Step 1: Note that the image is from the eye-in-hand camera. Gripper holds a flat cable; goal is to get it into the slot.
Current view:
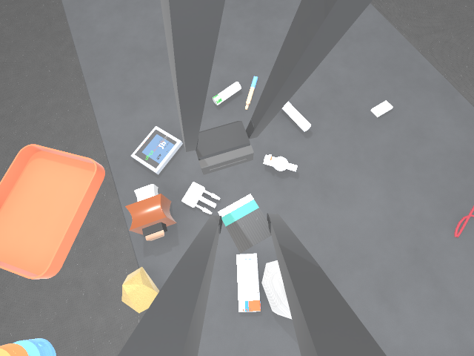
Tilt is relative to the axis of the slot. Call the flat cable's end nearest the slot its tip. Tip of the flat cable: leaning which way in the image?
Left
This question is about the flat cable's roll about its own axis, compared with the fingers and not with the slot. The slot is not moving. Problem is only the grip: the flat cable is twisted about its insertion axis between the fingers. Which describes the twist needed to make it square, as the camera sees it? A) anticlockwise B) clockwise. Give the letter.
B
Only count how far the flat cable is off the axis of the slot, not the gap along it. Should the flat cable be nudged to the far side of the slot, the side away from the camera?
No
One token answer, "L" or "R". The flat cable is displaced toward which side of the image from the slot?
L
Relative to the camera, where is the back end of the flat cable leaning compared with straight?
Toward the camera
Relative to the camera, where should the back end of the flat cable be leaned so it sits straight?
Away from the camera
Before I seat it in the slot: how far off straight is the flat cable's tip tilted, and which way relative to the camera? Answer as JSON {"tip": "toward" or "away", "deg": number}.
{"tip": "away", "deg": 8}
